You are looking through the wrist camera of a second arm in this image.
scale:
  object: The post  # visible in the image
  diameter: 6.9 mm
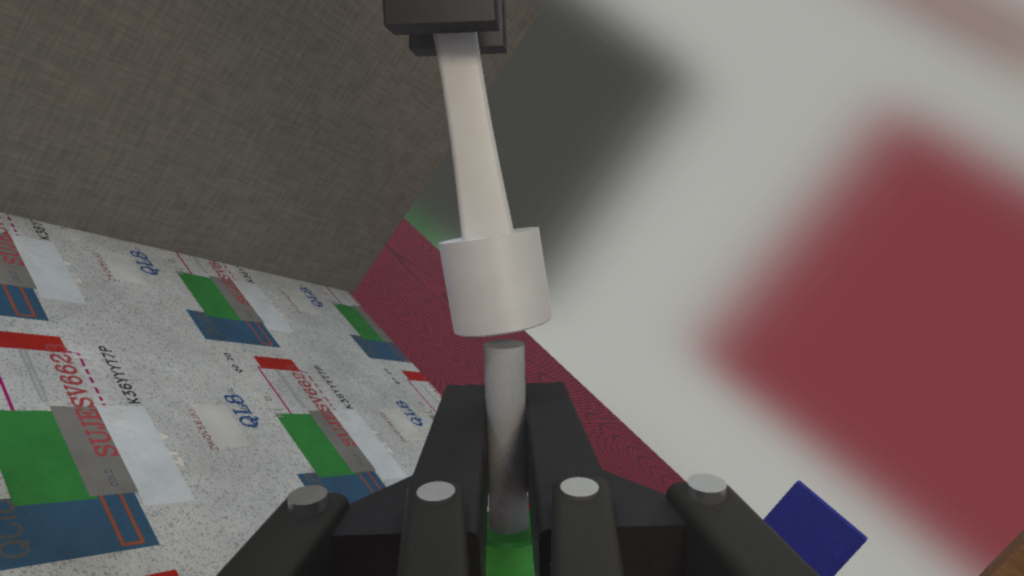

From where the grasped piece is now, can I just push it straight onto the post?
No. Tilt the grasped piece's tail end 8 degrees right, pivoting on its leading end. Move the grasped piece 4.5 mm toward the camera. Then slide it straight on.
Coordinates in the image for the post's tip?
(503, 344)
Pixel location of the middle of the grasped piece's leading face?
(503, 324)
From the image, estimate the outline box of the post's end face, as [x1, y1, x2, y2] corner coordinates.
[483, 339, 524, 349]
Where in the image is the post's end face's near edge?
(504, 349)
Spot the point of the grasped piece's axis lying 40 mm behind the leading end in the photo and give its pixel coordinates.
(465, 91)
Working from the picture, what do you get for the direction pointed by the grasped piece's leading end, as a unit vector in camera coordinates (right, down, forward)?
[0.16, 0.98, 0.13]
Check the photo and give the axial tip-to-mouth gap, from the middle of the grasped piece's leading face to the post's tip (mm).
2.3 mm
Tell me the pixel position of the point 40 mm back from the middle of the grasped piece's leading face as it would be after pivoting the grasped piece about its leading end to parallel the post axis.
(497, 87)
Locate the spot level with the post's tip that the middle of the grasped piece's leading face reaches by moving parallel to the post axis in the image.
(503, 338)
